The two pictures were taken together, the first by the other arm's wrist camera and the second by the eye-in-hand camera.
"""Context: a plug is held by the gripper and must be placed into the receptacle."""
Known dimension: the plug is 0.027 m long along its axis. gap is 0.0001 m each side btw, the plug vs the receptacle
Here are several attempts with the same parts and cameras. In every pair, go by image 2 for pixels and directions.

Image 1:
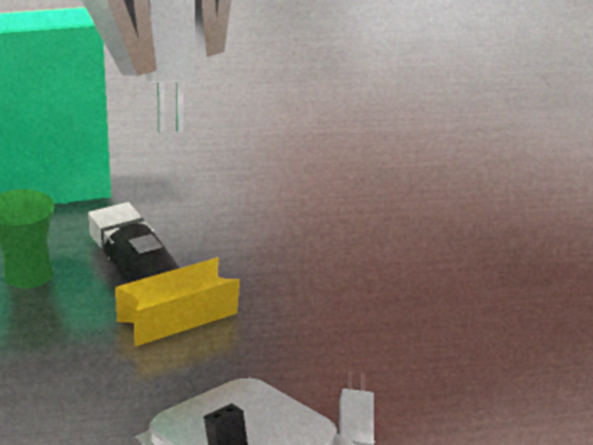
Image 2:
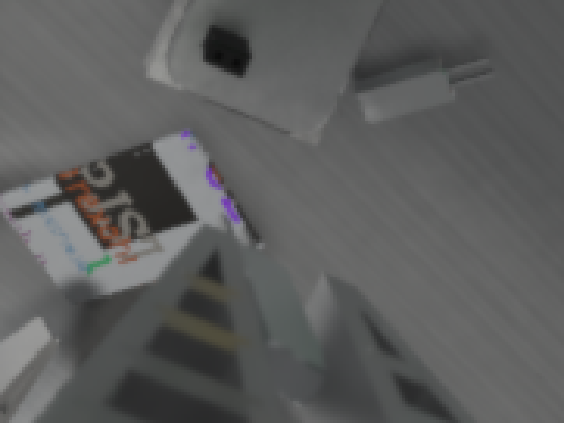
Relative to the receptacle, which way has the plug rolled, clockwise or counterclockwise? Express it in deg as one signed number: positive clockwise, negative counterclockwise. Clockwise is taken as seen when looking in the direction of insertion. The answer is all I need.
14.0
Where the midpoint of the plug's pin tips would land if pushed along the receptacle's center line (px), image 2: (214, 56)

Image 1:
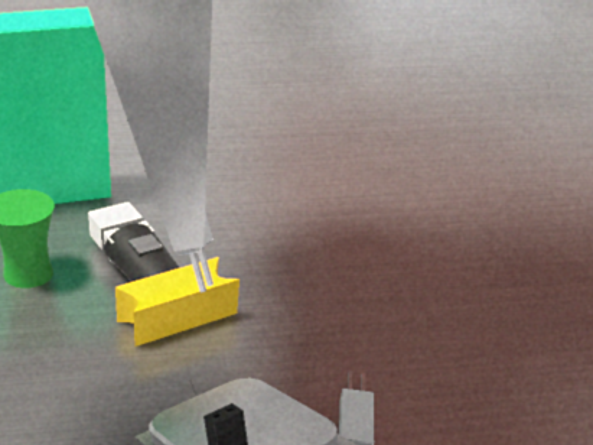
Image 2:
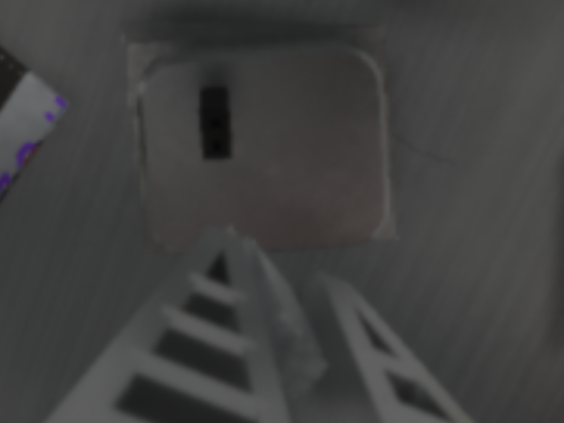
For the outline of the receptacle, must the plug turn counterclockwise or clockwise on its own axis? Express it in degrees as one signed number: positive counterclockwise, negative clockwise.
-32.2
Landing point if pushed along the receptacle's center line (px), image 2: (234, 147)

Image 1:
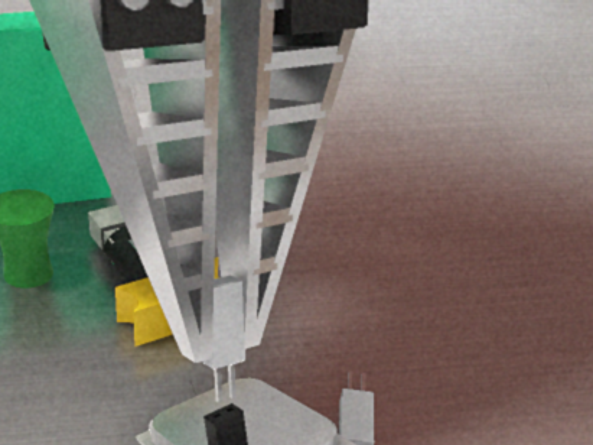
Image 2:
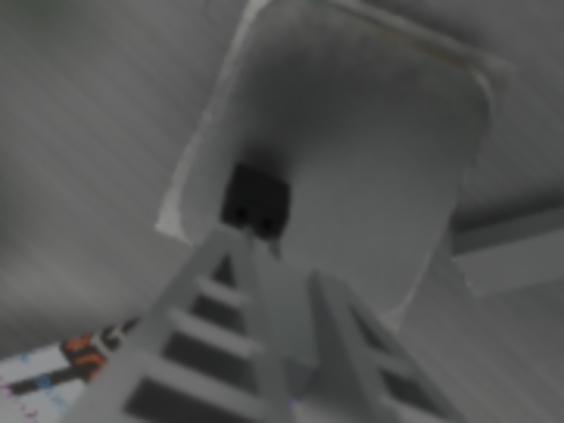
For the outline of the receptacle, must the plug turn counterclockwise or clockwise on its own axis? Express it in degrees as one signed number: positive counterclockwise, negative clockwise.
2.5
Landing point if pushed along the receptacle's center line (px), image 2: (261, 224)
